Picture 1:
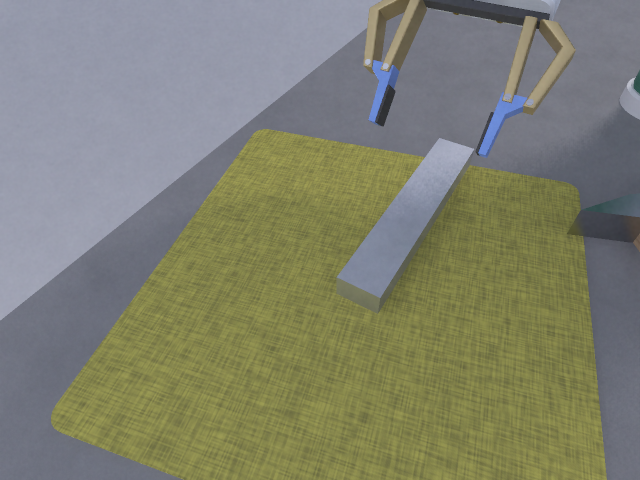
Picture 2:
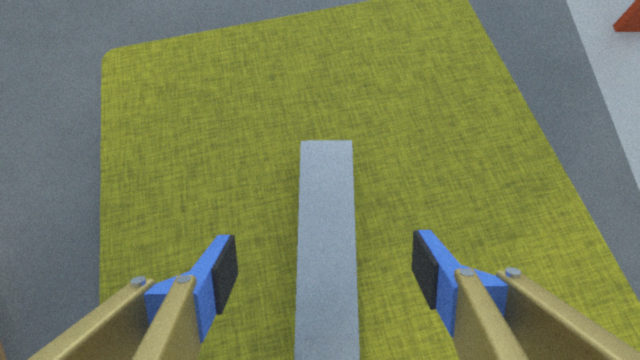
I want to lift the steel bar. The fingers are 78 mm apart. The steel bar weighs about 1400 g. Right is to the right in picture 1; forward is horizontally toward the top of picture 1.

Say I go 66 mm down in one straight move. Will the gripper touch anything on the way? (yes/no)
no
